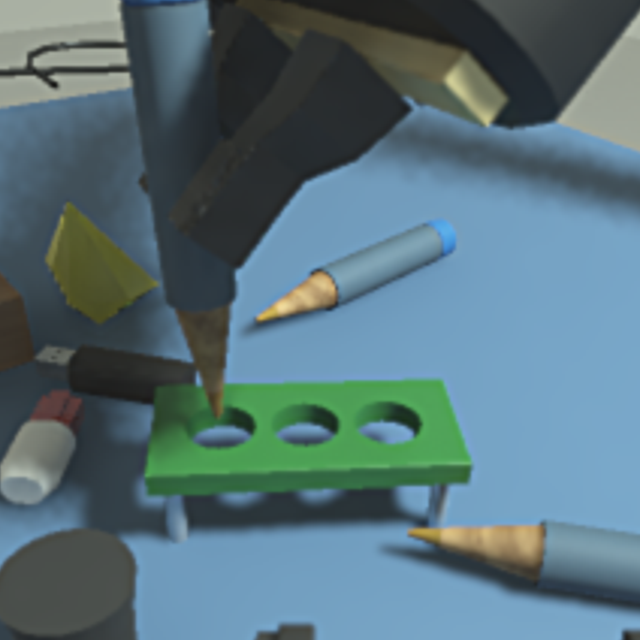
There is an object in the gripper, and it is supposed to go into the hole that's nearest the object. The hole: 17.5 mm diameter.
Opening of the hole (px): [221, 426]
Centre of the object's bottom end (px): [217, 416]
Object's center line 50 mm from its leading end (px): [191, 220]
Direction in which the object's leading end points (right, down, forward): [0.03, 0.85, 0.53]
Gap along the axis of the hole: 4.3 mm
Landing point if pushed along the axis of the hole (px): [218, 429]
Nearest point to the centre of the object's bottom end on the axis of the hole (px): [220, 413]
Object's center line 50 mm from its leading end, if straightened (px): [206, 227]
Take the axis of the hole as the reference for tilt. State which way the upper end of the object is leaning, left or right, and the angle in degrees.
Left, 3 degrees
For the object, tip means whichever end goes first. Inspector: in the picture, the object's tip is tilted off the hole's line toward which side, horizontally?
Right
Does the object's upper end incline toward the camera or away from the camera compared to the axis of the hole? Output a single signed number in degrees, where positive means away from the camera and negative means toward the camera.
+5
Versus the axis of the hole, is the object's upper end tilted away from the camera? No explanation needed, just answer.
Yes
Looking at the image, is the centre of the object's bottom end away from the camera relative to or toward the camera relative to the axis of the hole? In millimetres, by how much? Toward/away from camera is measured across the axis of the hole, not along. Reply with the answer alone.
Toward, 1.2 mm
